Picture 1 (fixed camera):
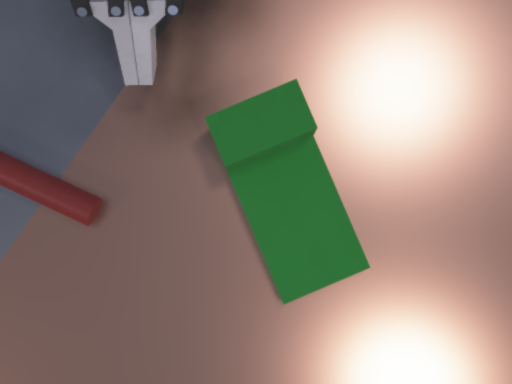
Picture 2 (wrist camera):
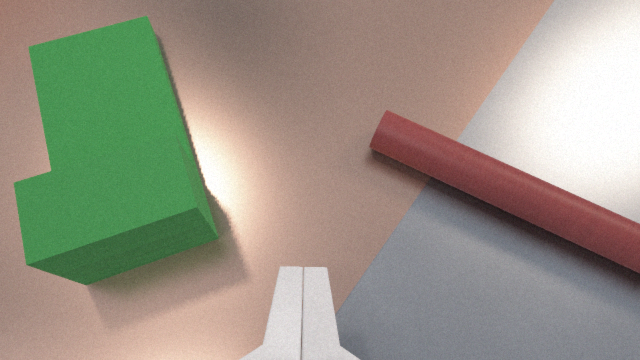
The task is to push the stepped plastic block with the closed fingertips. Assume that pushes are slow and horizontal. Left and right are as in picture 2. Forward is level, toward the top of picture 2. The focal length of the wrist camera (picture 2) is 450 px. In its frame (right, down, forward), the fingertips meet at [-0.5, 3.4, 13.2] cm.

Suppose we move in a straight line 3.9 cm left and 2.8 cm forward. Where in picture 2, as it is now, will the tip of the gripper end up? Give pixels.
[180, 201]

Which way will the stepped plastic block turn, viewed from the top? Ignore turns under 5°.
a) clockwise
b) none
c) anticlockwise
b

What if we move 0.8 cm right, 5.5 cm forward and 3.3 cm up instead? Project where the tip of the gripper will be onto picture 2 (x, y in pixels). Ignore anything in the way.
[335, 72]
